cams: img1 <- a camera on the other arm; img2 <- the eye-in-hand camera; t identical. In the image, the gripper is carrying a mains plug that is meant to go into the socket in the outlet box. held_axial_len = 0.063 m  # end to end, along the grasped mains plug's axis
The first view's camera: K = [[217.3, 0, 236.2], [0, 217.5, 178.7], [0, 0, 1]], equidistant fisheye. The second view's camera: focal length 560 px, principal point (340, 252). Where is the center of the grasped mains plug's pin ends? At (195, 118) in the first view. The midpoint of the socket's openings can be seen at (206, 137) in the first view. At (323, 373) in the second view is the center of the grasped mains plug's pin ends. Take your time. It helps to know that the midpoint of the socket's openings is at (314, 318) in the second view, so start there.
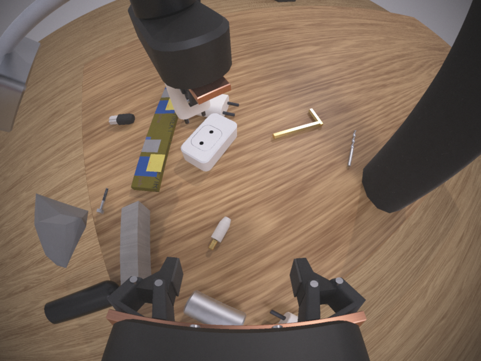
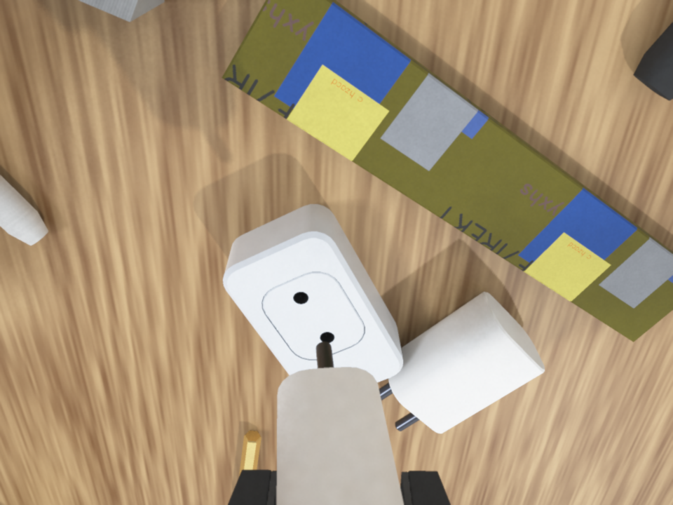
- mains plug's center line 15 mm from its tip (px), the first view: (192, 108)
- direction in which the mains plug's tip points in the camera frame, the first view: [0.06, 0.47, 0.88]
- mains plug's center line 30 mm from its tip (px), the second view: (332, 460)
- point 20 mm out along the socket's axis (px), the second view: (313, 358)
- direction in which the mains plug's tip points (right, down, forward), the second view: [-0.09, -0.50, 0.86]
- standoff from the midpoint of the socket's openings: 33.6 mm
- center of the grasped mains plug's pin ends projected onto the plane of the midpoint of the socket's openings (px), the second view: (323, 301)
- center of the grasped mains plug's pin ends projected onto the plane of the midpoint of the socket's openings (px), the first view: (200, 138)
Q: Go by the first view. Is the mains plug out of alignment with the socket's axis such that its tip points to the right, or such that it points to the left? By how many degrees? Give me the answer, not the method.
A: right, 3°
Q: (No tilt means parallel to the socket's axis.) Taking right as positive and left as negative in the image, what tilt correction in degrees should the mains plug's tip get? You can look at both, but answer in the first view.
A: -3°
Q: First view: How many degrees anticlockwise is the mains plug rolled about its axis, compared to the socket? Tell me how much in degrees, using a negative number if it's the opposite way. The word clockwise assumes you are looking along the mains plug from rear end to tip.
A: -27
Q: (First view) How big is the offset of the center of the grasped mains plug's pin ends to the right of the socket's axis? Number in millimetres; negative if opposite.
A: -7.4
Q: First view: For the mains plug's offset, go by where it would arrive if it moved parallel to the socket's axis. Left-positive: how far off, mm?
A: 7.4 mm
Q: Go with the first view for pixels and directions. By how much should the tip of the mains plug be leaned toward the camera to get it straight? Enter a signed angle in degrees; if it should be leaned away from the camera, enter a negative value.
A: -3°
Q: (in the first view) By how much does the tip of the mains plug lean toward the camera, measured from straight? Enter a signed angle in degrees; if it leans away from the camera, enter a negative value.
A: 3°
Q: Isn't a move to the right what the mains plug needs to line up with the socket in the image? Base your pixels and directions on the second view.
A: No
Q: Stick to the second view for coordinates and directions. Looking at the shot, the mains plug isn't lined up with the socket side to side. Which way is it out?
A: Right
